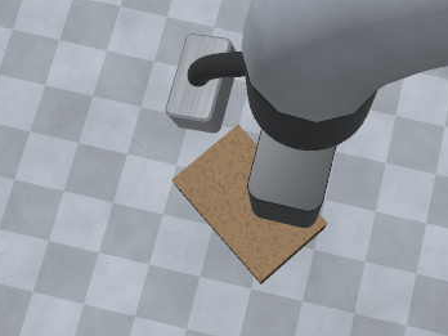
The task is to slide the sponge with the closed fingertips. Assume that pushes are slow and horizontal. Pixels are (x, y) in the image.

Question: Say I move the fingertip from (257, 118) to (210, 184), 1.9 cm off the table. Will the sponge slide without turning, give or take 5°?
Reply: No.

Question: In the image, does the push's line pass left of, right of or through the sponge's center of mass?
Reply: Left of it

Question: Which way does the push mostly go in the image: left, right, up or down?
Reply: down
